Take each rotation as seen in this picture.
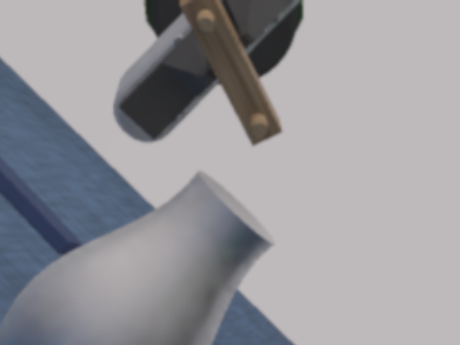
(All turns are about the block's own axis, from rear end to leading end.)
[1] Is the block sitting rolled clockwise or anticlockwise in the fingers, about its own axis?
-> clockwise

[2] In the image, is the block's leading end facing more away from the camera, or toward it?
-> toward

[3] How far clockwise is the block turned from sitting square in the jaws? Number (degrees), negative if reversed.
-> 19
